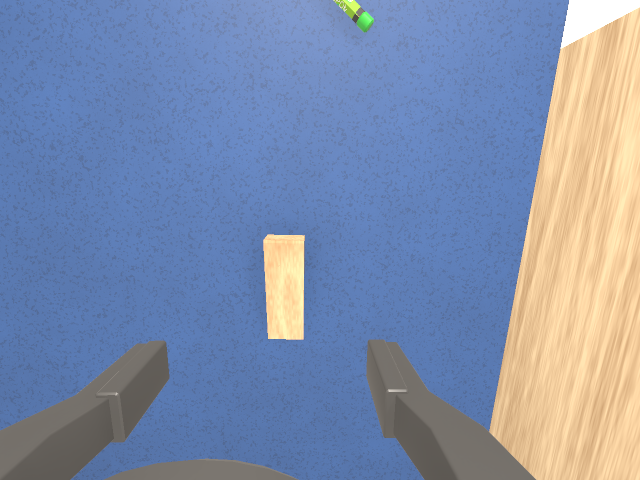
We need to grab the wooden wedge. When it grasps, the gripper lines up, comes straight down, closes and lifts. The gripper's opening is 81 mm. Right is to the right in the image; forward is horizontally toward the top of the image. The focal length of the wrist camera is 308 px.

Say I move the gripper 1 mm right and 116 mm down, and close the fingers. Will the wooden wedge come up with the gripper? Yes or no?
Yes

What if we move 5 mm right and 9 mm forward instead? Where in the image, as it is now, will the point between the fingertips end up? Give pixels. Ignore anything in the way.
[280, 338]

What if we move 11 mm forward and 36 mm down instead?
[277, 299]

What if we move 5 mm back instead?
[268, 369]

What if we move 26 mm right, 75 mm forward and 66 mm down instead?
[324, 175]

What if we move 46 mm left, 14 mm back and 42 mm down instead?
[194, 339]

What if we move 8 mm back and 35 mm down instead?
[277, 336]

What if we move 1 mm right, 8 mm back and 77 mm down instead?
[285, 304]
